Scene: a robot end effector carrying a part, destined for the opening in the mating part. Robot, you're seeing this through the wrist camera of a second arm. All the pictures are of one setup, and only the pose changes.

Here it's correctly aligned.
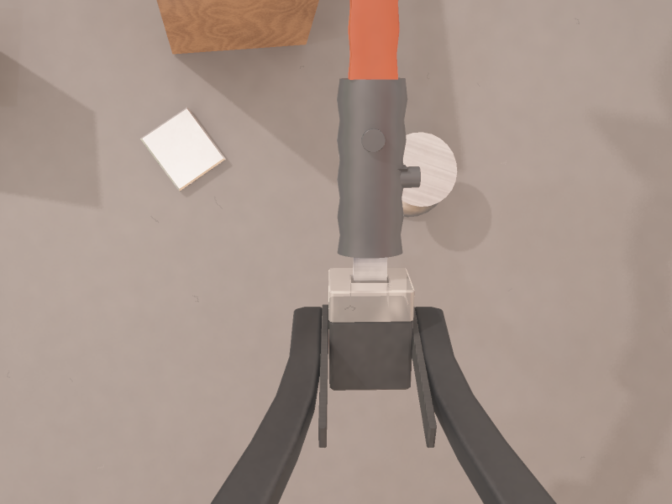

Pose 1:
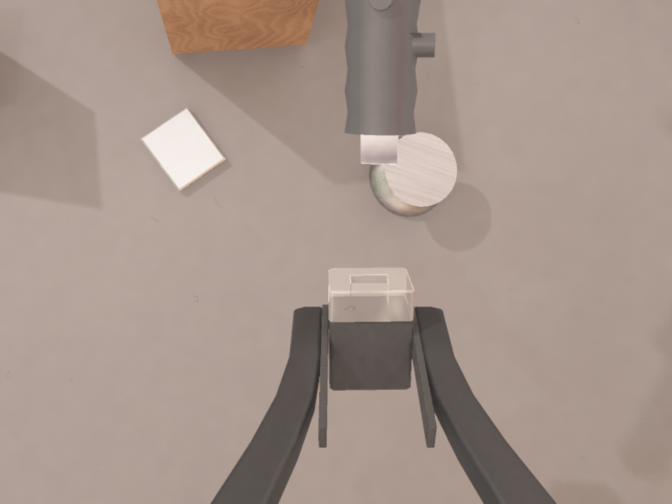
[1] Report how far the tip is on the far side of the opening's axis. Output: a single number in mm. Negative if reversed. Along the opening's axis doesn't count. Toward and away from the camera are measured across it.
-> -3

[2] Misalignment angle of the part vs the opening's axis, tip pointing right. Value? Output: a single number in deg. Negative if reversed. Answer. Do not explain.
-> 0

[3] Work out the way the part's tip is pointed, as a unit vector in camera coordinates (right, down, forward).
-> [0.00, 0.95, 0.32]

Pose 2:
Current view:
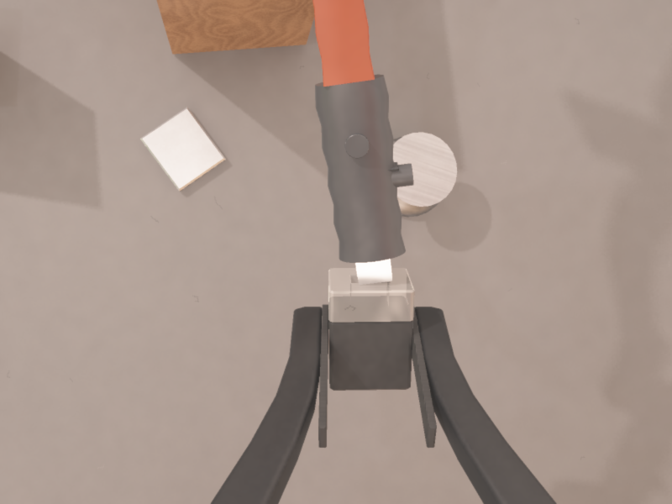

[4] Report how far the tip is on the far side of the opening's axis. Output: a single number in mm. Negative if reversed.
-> -2

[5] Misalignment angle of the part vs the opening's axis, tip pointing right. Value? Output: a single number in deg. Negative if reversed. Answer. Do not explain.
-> 8

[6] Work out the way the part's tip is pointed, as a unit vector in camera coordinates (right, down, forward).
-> [0.14, 0.90, 0.40]

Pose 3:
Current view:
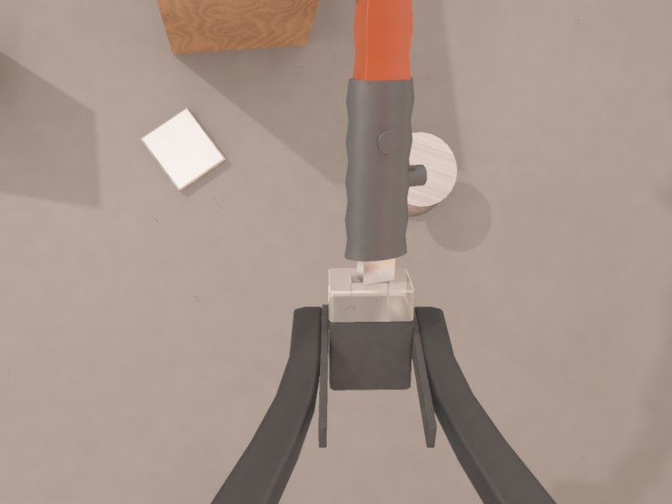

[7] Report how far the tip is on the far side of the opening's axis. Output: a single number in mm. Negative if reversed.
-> -1

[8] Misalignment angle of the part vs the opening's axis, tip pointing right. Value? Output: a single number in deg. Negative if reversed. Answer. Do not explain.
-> -1

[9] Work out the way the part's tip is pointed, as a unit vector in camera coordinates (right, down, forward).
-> [0.00, 0.93, 0.36]

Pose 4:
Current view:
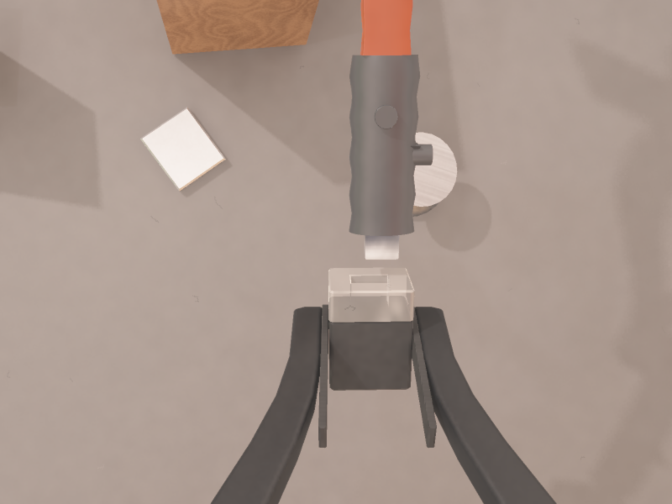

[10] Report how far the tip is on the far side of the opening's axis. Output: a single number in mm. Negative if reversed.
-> 2

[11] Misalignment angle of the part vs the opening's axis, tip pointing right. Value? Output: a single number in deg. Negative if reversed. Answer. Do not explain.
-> 0

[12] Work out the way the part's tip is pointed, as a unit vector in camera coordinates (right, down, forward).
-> [0.00, 0.95, 0.32]

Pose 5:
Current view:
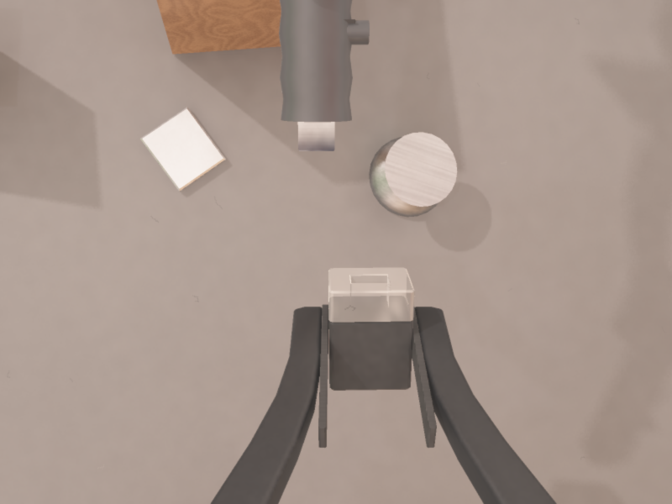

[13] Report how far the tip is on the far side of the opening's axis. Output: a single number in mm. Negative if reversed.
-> -2

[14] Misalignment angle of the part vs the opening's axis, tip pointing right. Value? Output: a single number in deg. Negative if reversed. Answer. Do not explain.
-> 0

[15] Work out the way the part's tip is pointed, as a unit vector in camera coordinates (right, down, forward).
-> [0.00, 0.95, 0.31]

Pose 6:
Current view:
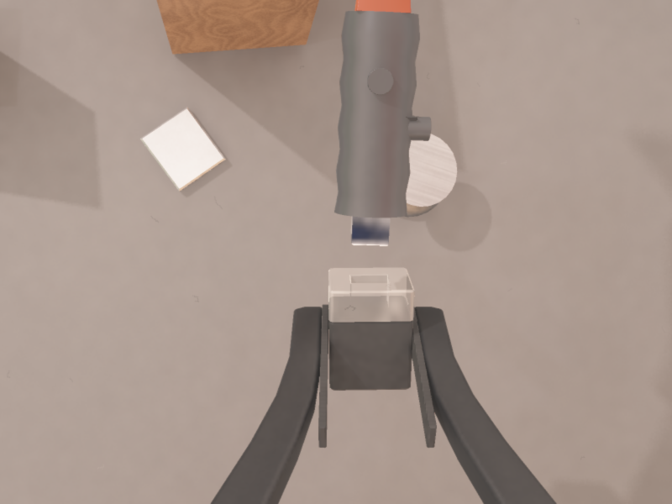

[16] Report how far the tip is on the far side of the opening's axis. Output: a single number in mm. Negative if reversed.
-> -11

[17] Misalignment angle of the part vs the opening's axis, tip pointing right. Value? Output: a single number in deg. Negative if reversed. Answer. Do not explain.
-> -2

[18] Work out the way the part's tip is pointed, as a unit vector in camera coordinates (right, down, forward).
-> [-0.04, 0.96, 0.28]

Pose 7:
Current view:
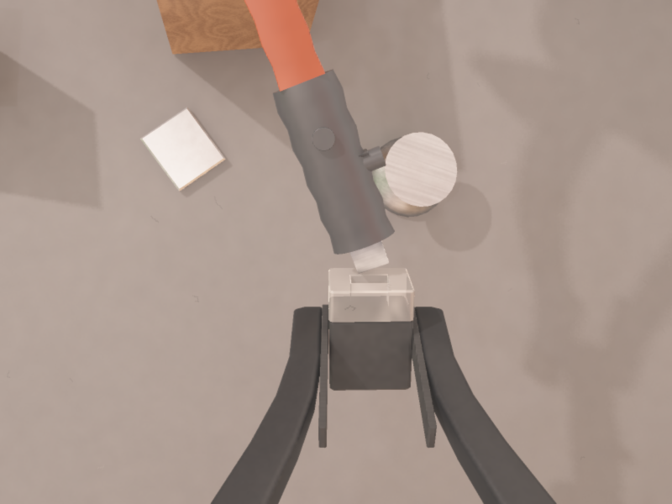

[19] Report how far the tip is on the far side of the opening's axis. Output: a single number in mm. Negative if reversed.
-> 2

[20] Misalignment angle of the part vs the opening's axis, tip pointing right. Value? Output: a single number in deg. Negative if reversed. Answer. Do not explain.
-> 20

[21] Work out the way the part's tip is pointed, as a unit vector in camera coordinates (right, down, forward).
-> [0.35, 0.88, 0.32]
